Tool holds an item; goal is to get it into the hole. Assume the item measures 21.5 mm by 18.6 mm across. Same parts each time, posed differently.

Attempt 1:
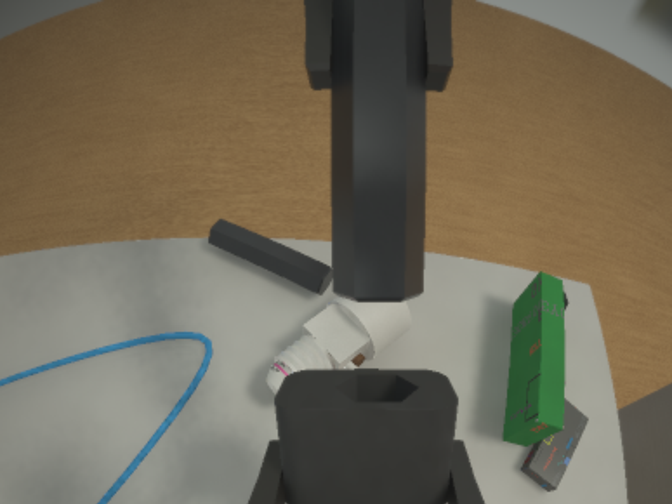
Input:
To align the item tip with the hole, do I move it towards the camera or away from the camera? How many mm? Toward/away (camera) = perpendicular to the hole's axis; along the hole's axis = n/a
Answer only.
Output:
0.0 mm
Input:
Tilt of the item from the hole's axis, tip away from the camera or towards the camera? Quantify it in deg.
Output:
0 degrees
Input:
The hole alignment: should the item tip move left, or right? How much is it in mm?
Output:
0.0 mm
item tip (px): [378, 296]
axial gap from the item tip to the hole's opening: 23.4 mm

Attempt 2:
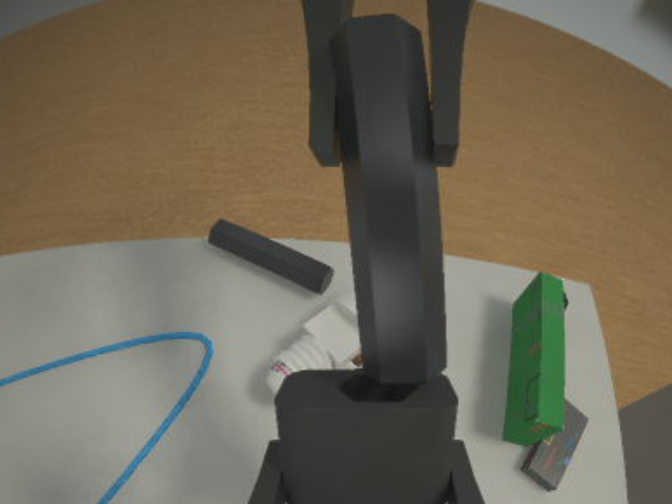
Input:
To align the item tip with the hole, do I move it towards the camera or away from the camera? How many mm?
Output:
towards, 0.8 mm
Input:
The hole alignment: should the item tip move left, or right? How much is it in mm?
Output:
left, 7.0 mm
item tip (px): [404, 373]
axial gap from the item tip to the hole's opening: 3.8 mm

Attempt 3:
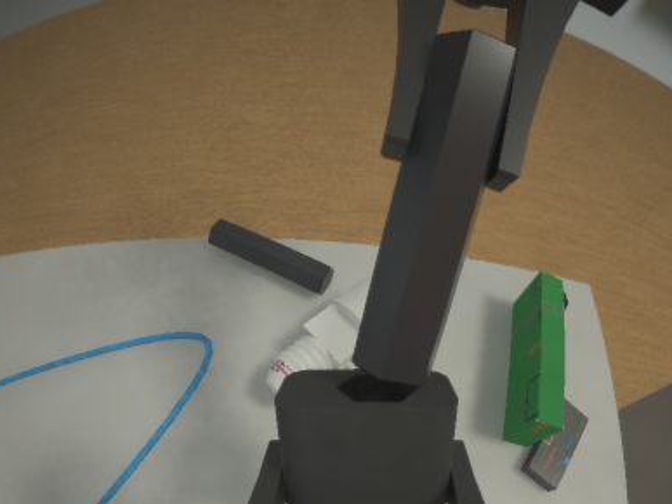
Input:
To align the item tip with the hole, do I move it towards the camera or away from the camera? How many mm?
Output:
towards, 1.6 mm
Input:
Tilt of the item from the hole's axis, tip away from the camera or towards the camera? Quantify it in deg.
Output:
towards, 1 degree
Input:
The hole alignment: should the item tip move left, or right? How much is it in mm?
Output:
left, 3.5 mm
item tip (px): [390, 371]
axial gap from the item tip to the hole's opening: 3.6 mm

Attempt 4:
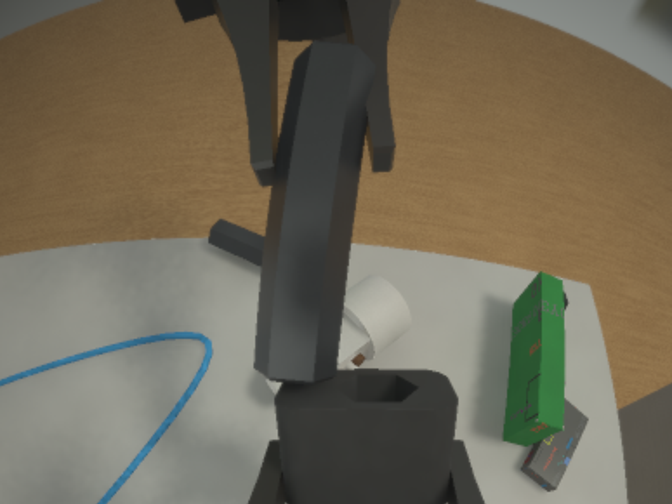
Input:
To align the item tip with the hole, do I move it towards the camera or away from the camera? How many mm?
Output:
towards, 2.3 mm
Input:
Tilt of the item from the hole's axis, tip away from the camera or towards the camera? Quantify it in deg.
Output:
towards, 8 degrees
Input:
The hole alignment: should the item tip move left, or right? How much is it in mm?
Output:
right, 21.2 mm
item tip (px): [294, 375]
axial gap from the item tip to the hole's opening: 3.0 mm
